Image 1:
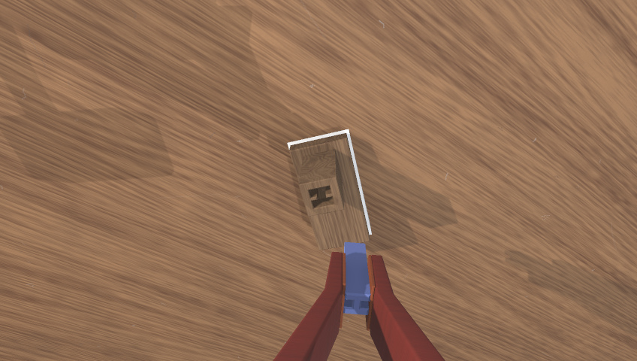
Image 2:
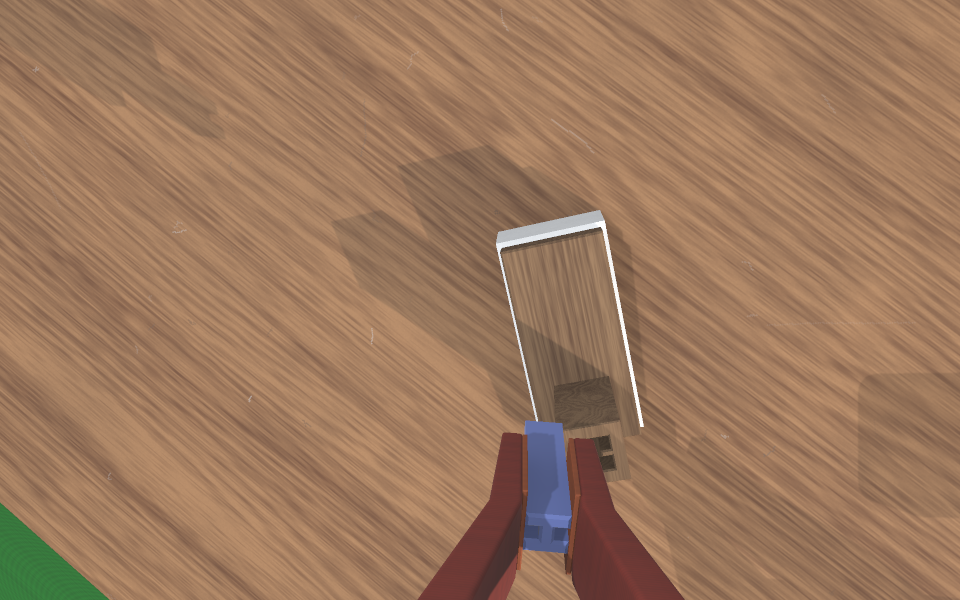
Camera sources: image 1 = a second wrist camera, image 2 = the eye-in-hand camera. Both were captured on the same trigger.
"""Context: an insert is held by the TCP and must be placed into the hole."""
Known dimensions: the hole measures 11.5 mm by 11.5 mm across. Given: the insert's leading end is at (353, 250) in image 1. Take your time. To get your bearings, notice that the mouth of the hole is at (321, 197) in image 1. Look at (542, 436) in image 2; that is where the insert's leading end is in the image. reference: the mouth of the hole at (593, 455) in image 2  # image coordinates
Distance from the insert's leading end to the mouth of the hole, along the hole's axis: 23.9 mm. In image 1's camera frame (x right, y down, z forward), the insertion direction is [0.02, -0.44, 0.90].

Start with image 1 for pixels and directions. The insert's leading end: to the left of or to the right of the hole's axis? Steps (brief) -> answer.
Tip at (353, 250), hole at (321, 197)
Gap along the axis ≈ 23.9 mm
Pushed straight in, it lands at (351, 224)
Its miss has a component of 28.7 px right
Scale that way ≈ 1.83 px/mm
Offset = 28.7 / 1.83 = 15.7 mm
Answer: Right

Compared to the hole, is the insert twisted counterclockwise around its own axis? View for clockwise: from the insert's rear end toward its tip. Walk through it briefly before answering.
Across its tip, its midline runs from (345, 250) to (362, 251)
Matched to the hole, that would run from (345, 252) to (362, 249)
So it's rolled about 17° clockwise
Answer: No

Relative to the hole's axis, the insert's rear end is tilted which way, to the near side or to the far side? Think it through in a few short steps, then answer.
Tip at (353, 250)
30 mm back along its center line: (355, 287)
If it were straight, that would be at (358, 294)
The difference has a component of 5.8 px to the near side
At about 1.79 px/mm, that's 5.8 / 1.79 = 3.2 mm
Its rear end leans asin(3.2 / 30) = 6° that way, so its tip points to the far side
Answer: Near side

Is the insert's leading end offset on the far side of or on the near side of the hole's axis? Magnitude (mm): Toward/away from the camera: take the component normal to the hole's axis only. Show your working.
Image 1: tip at (353, 250), hole at (321, 197)
Image 2: tip at (542, 436), hole at (593, 455)
Let g be the gap along the axis, d the offset away from image 1's camera, and s the offset to the right in image 1
s ≈ 15.7 mm
In image 1 it looks 26.0 mm out along the axis: 0.49 g + 0.87 d - 0.07 s = 26.0
In image 2 it looks -6.6 mm out along the axis: 0.45 g - 0.88 d - 0.12 s = -6.6
Solving: g = 24.0 mm, d = 17.6 mm
Answer: 17.6 mm to the far side
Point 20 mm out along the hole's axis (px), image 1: (321, 217)
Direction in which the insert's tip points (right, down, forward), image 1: [0.06, -0.35, 0.94]
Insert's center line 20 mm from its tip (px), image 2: (544, 479)
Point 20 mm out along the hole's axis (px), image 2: (598, 487)
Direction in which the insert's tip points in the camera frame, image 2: [0.06, -0.35, 0.94]
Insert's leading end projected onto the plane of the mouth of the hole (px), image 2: (542, 403)

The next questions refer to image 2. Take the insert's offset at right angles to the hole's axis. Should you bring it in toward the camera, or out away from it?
Out away from it
